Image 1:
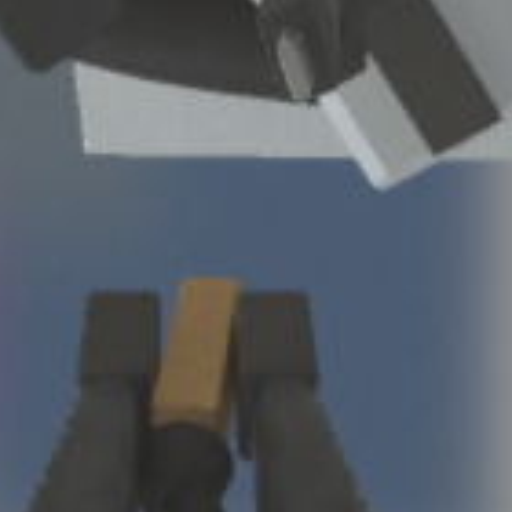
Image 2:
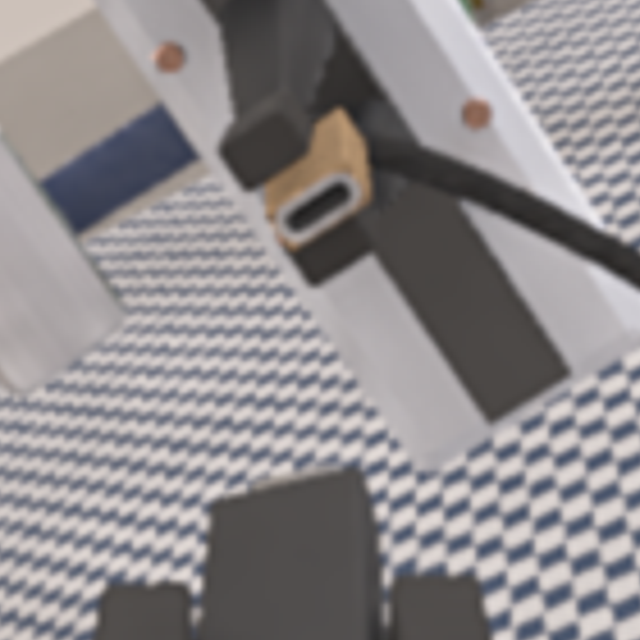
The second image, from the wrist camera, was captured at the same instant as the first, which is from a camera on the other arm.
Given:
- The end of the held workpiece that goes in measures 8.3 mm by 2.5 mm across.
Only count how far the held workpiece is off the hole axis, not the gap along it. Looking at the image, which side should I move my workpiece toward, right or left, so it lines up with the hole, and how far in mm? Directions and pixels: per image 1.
Left, 4.5 mm
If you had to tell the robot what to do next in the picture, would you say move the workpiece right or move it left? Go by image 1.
I'd say move it left.
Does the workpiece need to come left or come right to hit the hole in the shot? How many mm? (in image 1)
Left, 4.5 mm
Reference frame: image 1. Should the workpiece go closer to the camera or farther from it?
Farther
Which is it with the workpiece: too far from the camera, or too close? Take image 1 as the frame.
Too close to the camera, 7.9 mm.
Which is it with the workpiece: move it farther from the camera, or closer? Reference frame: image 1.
Move it farther from the camera, 7.9 mm.
